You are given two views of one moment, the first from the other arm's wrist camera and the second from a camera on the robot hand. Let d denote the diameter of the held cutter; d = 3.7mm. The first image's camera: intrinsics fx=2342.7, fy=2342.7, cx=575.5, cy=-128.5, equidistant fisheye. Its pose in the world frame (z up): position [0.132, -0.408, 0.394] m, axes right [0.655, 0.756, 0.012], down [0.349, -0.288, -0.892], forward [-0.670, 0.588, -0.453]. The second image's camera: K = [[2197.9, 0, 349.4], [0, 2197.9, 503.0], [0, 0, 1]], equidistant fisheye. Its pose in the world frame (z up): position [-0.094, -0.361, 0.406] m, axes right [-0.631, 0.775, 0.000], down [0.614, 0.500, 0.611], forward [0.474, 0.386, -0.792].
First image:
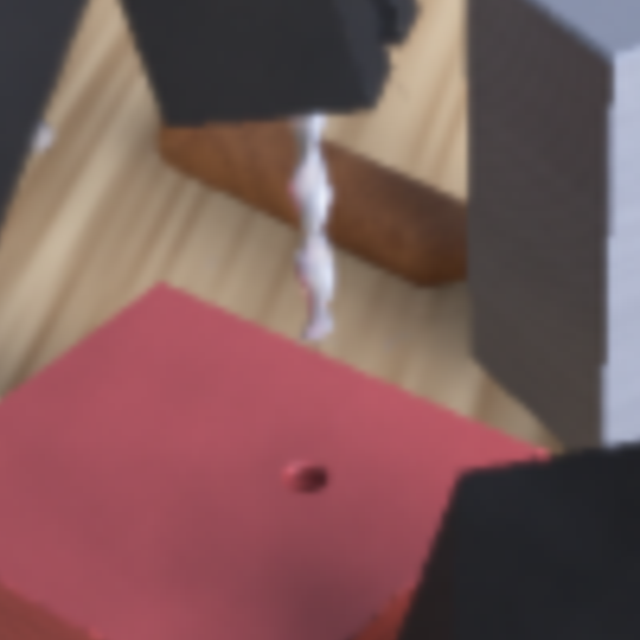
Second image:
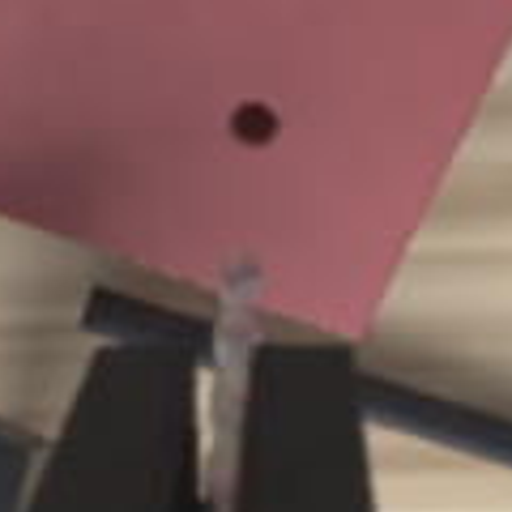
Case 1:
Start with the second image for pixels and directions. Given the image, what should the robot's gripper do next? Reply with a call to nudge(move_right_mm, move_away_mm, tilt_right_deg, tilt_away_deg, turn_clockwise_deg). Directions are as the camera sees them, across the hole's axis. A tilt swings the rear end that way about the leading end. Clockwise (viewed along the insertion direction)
nudge(0.0, -2.3, 0, 0, 0)
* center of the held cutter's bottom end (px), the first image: x=317, y=332
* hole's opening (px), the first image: x=305, y=477
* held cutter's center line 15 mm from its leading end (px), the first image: x=309, y=204
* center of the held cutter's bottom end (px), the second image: x=244, y=262
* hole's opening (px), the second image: x=255, y=124
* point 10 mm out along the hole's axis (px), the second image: x=251, y=179
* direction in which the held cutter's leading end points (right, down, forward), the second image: [0.00, -0.61, 0.79]
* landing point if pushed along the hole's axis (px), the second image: x=252, y=147
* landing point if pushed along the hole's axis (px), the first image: x=327, y=482

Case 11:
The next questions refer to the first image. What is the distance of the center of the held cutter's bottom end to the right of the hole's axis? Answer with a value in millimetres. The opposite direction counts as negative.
2.1

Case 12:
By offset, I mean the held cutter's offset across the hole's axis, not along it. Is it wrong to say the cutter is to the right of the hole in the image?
No
